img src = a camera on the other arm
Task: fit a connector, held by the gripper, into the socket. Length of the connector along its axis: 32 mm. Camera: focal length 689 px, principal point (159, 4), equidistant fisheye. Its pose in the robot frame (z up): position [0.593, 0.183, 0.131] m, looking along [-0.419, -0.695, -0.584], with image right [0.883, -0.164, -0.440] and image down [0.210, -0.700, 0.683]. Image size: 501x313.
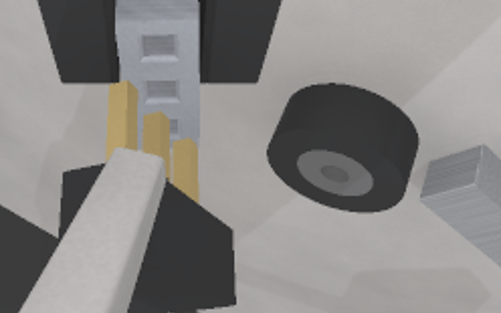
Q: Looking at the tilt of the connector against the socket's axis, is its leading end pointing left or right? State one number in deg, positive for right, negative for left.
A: 0
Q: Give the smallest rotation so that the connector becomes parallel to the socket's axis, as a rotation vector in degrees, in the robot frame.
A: [-7, 1, 3]
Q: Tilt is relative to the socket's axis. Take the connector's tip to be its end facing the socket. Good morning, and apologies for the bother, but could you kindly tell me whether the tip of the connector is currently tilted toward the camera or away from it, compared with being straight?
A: Toward
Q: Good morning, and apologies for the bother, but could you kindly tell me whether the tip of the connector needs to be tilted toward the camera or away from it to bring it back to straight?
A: Away
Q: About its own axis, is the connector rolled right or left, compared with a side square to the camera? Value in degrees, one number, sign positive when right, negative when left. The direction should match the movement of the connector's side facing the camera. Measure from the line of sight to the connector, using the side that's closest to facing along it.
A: -28
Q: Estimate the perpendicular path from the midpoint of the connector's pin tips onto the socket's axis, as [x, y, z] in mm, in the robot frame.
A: [1.2, 2.7, -0.6]
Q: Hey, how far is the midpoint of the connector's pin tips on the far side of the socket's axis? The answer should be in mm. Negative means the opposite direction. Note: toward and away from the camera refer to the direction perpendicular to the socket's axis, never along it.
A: 2.9
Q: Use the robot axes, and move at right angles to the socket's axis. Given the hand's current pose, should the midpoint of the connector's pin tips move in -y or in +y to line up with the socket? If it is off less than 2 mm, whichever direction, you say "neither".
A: +y
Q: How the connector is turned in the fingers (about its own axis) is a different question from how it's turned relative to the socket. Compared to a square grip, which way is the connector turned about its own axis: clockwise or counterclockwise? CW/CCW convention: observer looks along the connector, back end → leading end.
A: Counterclockwise
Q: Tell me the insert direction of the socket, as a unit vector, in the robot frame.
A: [-0.44, 0.00, -0.90]
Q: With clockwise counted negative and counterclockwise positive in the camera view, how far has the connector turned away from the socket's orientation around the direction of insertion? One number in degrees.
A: +25°
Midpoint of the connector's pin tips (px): (156, 117)
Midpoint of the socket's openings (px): (161, 92)
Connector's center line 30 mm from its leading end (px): (156, 277)
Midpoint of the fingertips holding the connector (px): (154, 232)
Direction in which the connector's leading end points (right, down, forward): [0.00, -0.79, 0.61]
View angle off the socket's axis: 52°
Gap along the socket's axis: 3.6 mm
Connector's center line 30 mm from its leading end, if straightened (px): (155, 270)
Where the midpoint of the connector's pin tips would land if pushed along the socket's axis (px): (156, 101)
